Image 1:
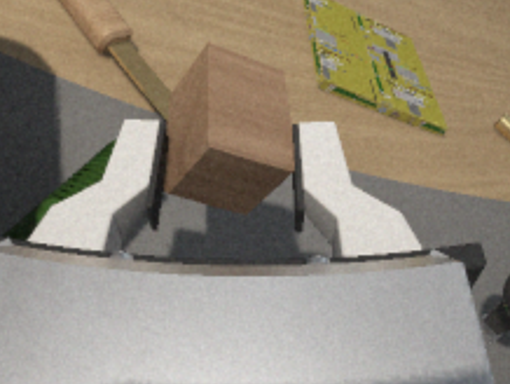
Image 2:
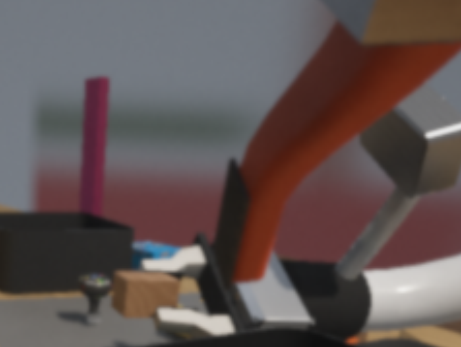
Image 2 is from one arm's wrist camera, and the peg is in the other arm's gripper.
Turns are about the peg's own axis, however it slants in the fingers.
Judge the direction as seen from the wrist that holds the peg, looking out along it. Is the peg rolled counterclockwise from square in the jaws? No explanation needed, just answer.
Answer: no
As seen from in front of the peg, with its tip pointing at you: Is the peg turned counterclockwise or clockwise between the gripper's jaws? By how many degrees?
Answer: 31 degrees counterclockwise
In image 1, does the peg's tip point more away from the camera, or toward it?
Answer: away
